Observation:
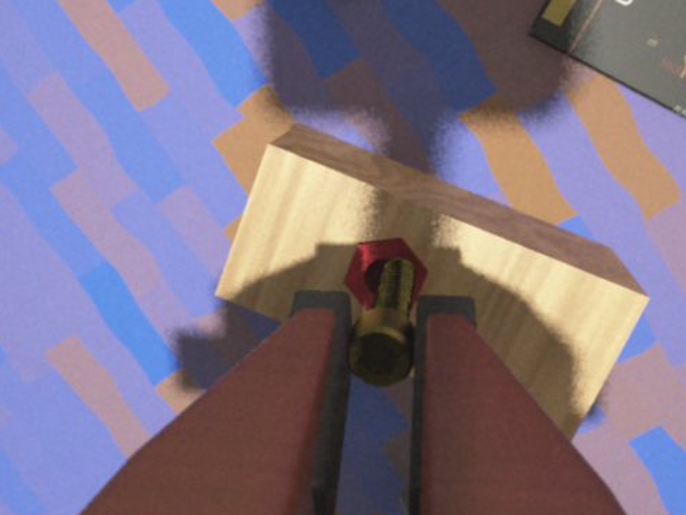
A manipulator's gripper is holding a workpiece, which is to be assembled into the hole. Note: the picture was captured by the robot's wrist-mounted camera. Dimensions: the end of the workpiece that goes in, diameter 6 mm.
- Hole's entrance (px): [385, 277]
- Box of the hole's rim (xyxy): [364, 257, 406, 297]
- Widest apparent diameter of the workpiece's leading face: 34 px
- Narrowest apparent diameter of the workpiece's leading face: 31 px
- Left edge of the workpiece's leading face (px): [383, 269]
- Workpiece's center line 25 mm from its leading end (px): [381, 346]
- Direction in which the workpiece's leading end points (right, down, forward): [0.17, -0.31, 0.93]
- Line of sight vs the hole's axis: 20 deg
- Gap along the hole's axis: 1.3 mm
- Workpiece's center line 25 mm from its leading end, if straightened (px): [388, 333]
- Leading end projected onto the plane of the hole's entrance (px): [400, 270]
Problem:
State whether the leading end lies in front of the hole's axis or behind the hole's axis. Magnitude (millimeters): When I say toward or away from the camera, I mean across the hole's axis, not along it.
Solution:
In front, 1.9 mm
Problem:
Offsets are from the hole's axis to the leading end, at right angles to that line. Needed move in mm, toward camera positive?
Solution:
-1.9 mm
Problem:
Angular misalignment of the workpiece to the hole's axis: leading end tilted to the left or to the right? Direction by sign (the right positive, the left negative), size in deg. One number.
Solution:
1
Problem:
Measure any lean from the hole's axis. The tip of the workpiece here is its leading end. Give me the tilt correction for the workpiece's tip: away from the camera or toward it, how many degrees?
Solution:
Away from the camera, 5°
